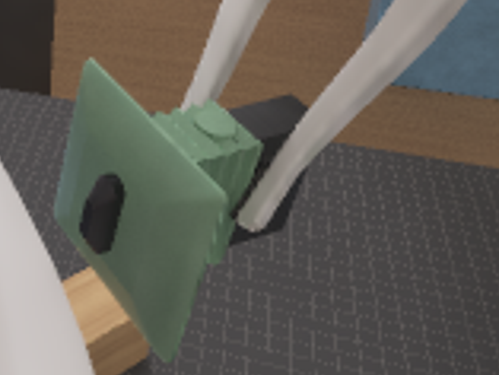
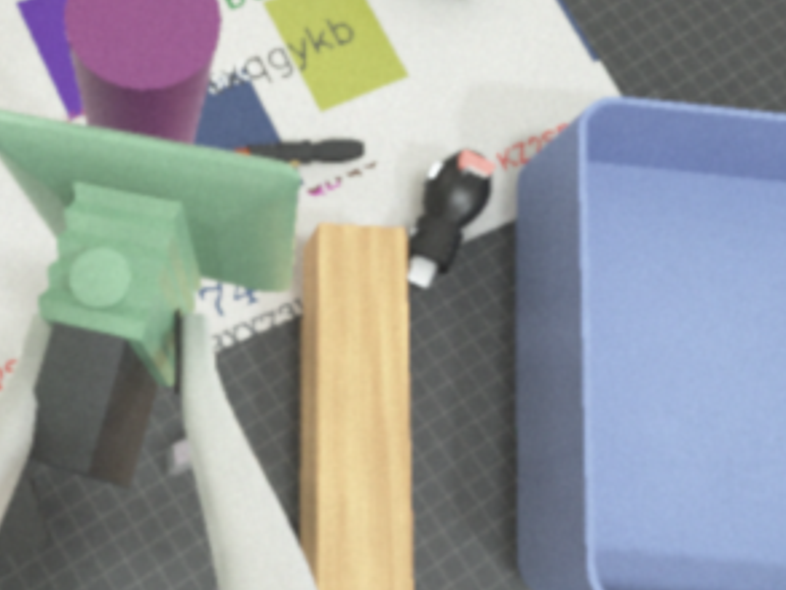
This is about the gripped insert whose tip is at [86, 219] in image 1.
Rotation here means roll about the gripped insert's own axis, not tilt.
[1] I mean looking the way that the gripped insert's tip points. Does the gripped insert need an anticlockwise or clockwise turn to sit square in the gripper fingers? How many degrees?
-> Clockwise, 7.1°

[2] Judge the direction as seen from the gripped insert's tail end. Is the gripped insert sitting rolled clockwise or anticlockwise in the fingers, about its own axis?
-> Anticlockwise
